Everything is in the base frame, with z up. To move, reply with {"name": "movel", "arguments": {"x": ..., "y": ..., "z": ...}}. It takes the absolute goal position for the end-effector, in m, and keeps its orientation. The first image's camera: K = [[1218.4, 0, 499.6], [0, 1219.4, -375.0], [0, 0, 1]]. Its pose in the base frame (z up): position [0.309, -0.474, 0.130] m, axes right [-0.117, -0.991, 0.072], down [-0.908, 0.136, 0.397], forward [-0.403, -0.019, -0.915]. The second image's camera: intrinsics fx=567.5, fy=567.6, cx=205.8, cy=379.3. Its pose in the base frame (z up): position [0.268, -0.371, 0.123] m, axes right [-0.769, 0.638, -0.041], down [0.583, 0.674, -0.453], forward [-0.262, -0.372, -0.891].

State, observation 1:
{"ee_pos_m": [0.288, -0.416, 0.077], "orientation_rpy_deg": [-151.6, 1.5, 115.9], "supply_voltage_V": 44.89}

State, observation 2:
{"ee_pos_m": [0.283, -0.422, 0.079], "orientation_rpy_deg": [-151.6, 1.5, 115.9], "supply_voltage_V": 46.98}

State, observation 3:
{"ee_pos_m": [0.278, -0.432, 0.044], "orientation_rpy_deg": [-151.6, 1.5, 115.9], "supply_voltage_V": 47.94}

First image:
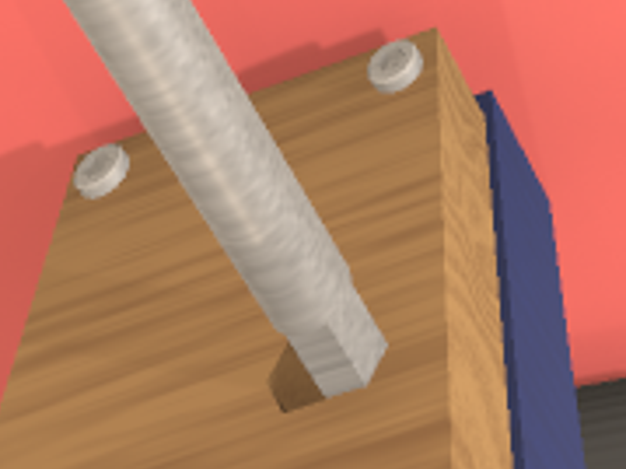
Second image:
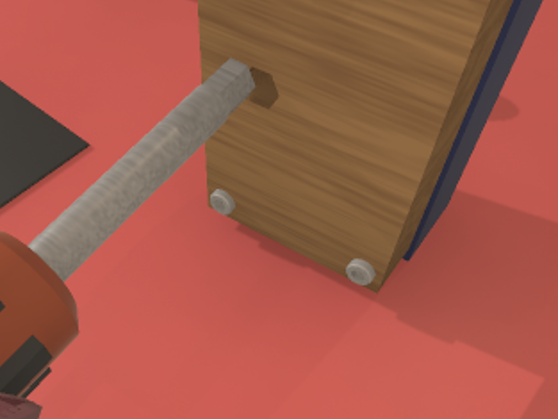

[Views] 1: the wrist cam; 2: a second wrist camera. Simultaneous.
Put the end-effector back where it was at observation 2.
{"name": "movel", "arguments": {"x": 0.283, "y": -0.422, "z": 0.079}}

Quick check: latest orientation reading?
[-151.6, 1.5, 115.9]

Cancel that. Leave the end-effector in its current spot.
{"name": "movel", "arguments": {"x": 0.278, "y": -0.432, "z": 0.044}}

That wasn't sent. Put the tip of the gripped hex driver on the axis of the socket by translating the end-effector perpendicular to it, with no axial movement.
{"name": "movel", "arguments": {"x": 0.277, "y": -0.427, "z": 0.043}}
